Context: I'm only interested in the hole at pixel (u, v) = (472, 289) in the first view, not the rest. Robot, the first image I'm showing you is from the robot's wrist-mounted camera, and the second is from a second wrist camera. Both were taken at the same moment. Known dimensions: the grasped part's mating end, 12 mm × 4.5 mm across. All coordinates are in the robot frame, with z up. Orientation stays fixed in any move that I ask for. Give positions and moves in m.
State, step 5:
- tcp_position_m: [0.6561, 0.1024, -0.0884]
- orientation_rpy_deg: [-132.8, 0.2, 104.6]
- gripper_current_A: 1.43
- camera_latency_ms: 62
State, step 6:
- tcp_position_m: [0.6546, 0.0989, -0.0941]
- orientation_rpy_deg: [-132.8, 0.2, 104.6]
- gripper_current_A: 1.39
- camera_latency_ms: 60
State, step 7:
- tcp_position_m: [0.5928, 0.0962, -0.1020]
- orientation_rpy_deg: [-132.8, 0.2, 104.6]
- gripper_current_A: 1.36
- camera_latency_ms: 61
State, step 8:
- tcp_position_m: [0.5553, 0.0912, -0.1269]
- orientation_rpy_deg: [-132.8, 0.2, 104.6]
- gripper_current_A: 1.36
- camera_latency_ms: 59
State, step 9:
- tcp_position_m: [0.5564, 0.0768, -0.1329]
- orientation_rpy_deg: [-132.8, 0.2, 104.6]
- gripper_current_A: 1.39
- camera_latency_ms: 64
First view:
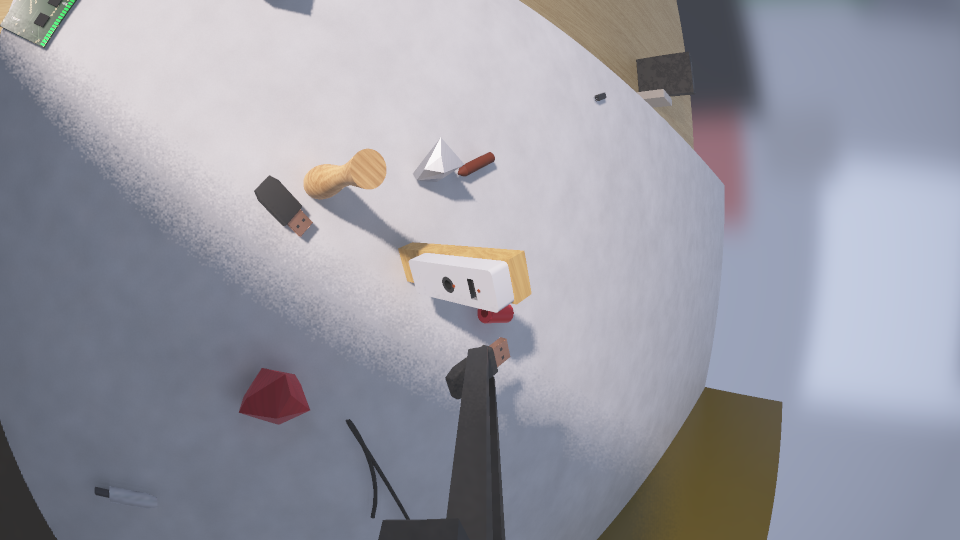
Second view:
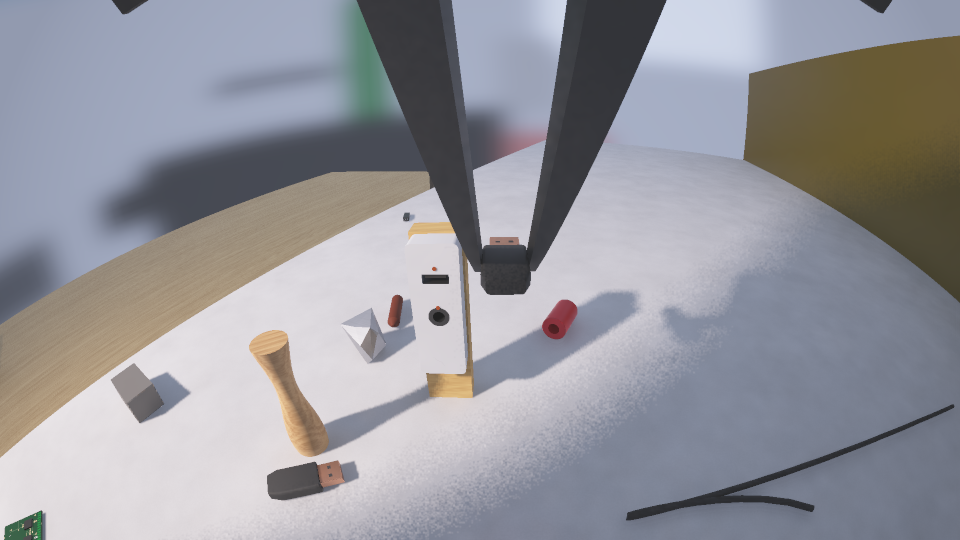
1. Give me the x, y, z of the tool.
[0.5564, 0.0768, -0.1329]
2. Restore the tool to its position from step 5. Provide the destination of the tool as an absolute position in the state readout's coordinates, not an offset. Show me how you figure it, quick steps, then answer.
Now at [0.5564, 0.0768, -0.1329]
Move by [0.0997, 0.0256, 0.0445]
x: 0.5564 + 0.0997 = 0.6561
y: 0.0768 + 0.0256 = 0.1024
z: -0.1329 + 0.0445 = -0.0884
Answer: [0.6561, 0.1024, -0.0884]
